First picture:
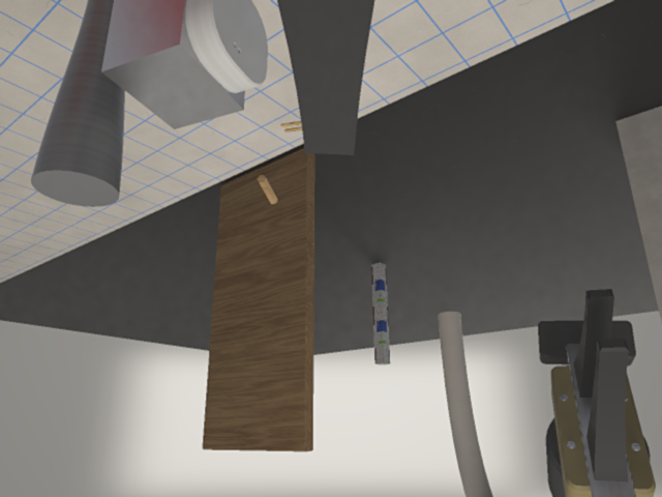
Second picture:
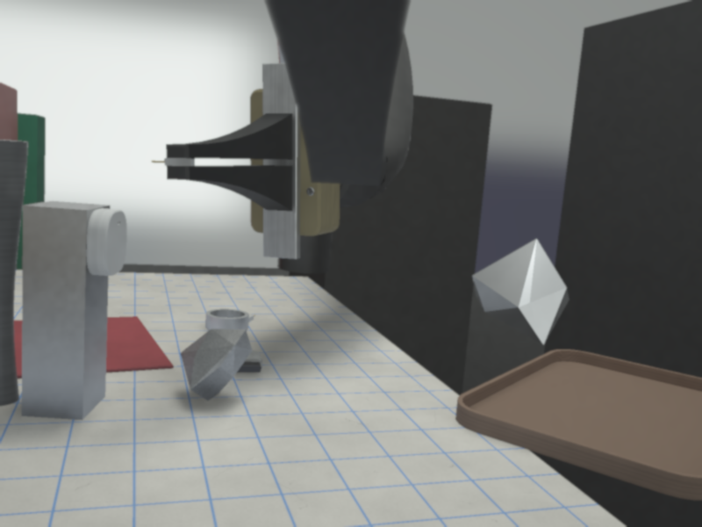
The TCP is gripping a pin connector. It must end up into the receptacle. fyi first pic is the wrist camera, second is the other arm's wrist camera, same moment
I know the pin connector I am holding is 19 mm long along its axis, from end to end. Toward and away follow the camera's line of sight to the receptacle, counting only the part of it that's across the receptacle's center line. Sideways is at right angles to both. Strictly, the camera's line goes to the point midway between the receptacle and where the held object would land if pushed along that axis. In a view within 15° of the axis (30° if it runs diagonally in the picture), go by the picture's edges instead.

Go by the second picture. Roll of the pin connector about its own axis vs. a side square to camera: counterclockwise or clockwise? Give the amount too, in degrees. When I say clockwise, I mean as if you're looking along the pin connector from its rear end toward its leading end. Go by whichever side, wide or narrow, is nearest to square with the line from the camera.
Can't tell exactly from this view: somewhere between 33 degrees clockwise and 28 degrees counterclockwise. A closer look or another angle would help.
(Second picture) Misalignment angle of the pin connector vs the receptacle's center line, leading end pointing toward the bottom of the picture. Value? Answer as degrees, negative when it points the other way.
3
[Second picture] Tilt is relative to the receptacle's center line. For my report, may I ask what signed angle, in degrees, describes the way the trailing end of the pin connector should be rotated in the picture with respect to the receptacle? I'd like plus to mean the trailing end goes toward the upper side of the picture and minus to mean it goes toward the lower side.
-3°
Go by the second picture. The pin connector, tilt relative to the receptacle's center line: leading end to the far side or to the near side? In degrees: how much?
4 degrees to the far side
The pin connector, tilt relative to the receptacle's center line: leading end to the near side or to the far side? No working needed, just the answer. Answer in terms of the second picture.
Far side
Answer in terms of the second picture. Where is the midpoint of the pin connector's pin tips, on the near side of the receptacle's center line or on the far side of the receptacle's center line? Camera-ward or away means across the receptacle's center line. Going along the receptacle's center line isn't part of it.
Near side
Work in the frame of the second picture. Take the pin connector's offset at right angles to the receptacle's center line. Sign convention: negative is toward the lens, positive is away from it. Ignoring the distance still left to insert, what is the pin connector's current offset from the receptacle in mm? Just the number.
-4.2
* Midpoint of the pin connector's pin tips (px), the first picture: (283,128)
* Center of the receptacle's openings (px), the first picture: (236,47)
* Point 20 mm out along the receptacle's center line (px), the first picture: (297,27)
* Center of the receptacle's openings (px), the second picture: (119,223)
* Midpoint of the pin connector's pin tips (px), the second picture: (152,161)
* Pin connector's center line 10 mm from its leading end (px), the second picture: (173,161)
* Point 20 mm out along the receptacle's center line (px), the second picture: (161,226)
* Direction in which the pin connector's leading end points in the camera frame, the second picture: [-1.00, -0.02, 0.04]
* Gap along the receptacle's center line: 15.2 mm
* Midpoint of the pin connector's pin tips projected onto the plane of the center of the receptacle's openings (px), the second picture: (119,159)
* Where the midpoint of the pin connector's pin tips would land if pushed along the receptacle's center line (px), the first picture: (234,140)
